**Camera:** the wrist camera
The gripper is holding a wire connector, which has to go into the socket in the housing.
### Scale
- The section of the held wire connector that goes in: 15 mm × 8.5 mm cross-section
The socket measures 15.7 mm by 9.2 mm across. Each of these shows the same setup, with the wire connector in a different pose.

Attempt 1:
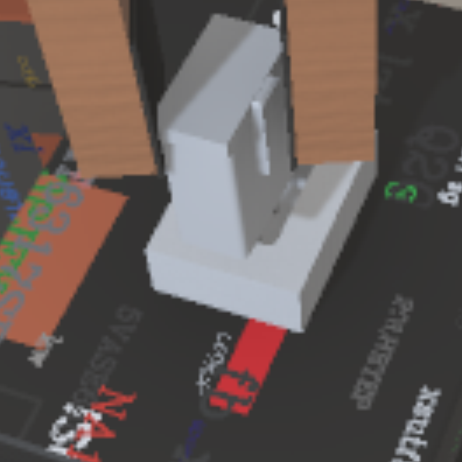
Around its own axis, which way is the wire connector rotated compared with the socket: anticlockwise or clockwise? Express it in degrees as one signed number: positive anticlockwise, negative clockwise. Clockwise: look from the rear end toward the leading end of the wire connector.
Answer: -2
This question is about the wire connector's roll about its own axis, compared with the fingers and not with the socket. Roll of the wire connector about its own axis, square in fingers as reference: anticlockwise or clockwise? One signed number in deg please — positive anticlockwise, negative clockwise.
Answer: -25
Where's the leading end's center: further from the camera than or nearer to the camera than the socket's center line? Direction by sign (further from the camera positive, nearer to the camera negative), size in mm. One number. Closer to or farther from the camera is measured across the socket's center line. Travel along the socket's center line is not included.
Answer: -9.1
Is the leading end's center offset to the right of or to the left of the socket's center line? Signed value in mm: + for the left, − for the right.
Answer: 2.9

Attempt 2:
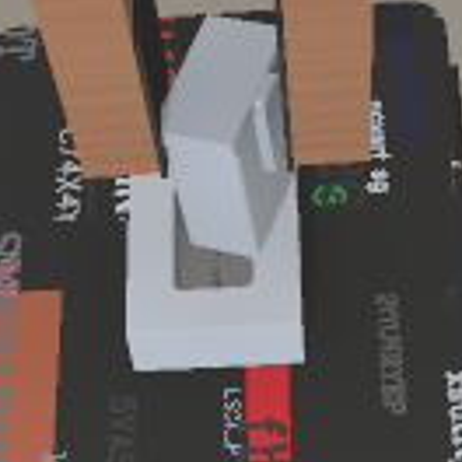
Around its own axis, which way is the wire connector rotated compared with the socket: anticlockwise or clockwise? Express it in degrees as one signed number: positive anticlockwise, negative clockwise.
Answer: -21
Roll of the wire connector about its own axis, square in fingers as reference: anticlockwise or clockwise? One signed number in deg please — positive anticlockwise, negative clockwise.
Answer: -21
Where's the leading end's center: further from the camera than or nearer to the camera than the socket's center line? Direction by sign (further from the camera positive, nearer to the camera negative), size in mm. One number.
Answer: 0.8
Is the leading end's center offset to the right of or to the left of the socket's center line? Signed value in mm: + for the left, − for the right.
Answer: -4.3

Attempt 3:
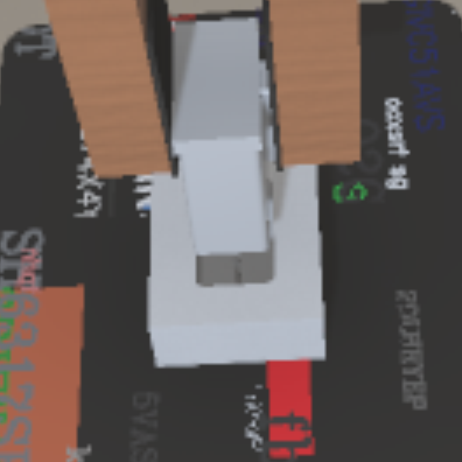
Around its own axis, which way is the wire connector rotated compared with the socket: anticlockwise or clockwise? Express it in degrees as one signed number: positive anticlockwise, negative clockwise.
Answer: 0
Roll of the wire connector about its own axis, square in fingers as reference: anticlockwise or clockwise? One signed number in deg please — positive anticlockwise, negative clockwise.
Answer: 0
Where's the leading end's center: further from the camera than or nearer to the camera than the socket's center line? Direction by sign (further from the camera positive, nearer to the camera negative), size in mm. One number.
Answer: 0.0
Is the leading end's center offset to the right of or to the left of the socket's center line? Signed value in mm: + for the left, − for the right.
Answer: 0.0

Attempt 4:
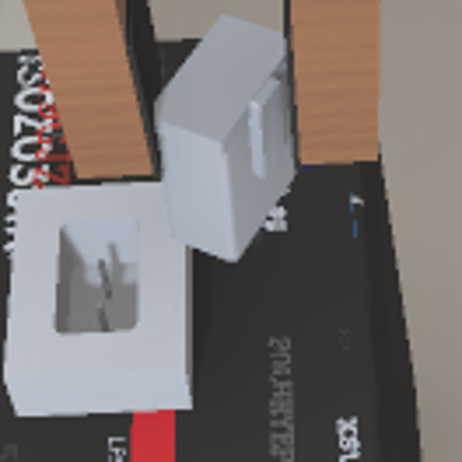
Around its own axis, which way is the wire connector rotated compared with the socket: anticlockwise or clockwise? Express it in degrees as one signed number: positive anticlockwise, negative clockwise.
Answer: -29
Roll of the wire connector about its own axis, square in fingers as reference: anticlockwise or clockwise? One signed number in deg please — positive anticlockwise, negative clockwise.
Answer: -29
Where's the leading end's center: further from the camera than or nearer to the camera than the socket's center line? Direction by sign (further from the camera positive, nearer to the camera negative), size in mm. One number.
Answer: 6.0
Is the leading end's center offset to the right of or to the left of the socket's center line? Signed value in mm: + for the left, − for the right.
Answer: -16.5

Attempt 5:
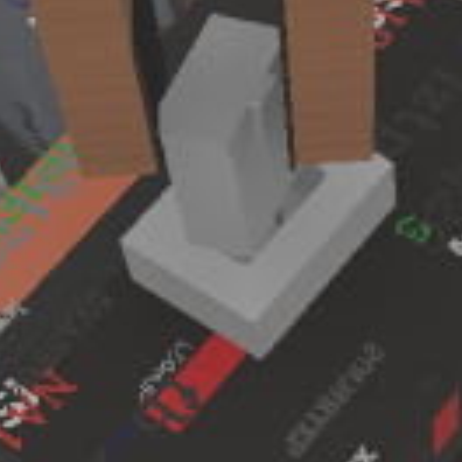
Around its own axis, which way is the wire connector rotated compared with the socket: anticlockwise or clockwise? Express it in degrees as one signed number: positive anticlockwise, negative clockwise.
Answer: 15
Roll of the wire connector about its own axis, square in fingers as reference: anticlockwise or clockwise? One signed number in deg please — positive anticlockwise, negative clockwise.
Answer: -24
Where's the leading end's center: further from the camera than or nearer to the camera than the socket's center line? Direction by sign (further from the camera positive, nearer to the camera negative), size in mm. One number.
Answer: -1.3
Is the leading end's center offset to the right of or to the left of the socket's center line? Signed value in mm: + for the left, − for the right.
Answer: 1.4

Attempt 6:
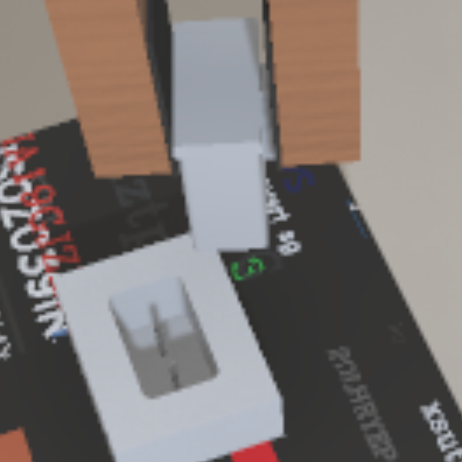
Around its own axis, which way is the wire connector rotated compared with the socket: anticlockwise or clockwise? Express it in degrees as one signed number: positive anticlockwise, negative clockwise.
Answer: -18
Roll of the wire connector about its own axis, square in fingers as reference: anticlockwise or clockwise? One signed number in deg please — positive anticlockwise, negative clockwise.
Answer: 0
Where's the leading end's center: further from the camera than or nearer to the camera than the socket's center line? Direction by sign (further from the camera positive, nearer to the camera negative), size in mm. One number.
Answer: 10.5
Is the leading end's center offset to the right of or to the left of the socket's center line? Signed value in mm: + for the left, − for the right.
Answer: -10.2

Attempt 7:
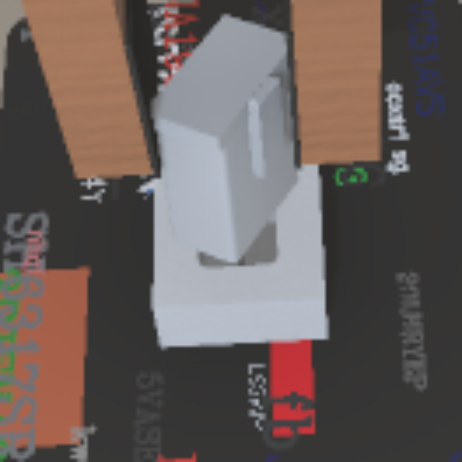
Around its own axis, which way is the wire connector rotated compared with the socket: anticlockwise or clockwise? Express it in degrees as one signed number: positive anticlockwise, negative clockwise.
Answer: -31
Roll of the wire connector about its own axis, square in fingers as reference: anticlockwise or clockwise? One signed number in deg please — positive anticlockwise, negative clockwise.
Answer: -31
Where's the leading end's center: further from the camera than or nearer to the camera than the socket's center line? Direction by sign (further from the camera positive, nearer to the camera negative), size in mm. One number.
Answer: -4.4

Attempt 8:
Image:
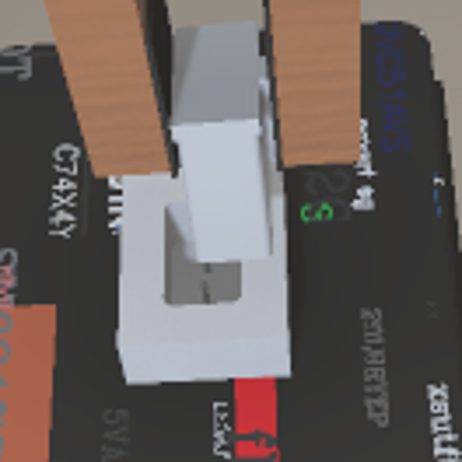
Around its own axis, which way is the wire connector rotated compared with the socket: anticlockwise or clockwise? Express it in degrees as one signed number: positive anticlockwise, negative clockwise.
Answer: 0
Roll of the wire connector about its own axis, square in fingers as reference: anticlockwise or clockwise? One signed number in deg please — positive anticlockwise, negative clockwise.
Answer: 0
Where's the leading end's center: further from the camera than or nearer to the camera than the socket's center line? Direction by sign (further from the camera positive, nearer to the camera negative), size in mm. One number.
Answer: -3.5
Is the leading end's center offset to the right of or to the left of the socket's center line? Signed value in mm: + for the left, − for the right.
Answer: -4.3
